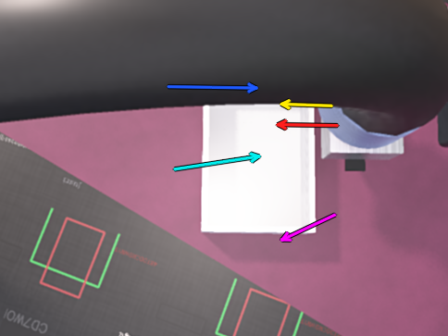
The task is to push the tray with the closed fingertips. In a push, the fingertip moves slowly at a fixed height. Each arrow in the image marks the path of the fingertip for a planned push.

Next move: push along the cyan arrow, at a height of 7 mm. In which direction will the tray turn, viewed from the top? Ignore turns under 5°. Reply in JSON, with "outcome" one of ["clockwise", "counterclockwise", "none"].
{"outcome": "none"}
